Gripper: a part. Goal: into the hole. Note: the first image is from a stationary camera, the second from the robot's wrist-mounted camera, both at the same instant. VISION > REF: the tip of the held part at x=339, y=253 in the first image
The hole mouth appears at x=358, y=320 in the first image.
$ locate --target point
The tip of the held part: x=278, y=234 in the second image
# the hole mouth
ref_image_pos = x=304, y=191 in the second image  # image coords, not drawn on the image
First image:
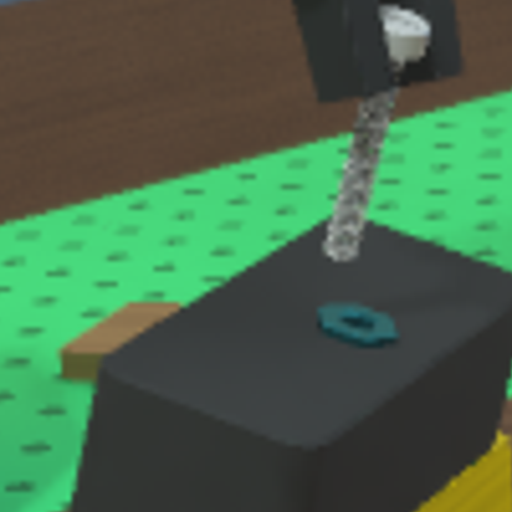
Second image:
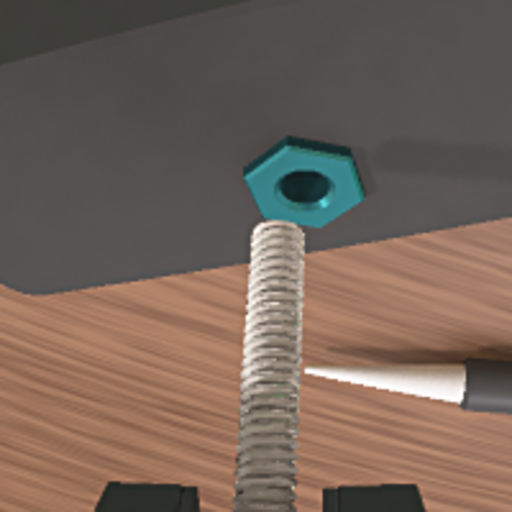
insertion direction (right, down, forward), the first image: [-0.20, 0.94, 0.27]
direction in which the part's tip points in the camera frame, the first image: [-0.21, 0.93, 0.31]
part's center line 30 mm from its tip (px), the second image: x=264, y=495
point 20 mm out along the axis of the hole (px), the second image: x=304, y=327
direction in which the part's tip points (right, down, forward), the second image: [0.02, -0.76, 0.65]
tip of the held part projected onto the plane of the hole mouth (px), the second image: x=280, y=162
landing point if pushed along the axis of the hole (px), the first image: x=326, y=311
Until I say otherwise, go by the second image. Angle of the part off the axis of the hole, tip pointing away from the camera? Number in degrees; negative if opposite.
-2.7
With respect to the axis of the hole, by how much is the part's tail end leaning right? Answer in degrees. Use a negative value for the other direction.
-1.4
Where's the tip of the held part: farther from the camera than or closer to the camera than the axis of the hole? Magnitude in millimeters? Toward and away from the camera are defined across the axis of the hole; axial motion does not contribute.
closer, 4.9 mm
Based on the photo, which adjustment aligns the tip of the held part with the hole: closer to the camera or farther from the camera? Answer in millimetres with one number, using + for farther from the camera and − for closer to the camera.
4.9
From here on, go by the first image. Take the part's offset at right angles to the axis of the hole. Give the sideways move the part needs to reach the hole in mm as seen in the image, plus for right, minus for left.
+5.7 mm
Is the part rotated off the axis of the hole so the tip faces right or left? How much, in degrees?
left, 1.4 degrees
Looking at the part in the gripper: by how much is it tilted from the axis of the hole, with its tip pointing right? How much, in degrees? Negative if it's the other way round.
-1.4
